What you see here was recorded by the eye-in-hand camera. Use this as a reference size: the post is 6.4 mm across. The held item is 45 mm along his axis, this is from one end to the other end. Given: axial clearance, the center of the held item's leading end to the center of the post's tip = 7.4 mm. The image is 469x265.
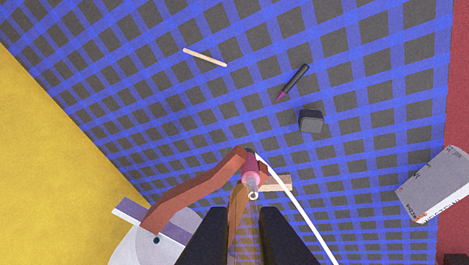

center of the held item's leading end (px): (242, 193)
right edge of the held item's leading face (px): (254, 192)
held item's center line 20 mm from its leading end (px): (243, 225)
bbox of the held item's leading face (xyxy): [230, 182, 254, 203]
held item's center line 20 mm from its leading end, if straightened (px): (244, 225)
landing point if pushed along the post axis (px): (242, 184)
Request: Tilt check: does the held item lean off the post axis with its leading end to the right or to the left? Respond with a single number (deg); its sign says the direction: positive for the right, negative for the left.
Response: +1
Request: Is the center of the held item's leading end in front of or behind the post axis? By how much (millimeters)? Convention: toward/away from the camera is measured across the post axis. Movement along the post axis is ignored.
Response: 7 mm in front
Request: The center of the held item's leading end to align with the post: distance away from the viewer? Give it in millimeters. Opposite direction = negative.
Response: +7
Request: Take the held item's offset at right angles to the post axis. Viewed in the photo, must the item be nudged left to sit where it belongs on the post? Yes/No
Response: No
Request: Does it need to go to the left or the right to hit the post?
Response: right
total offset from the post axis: 9 mm
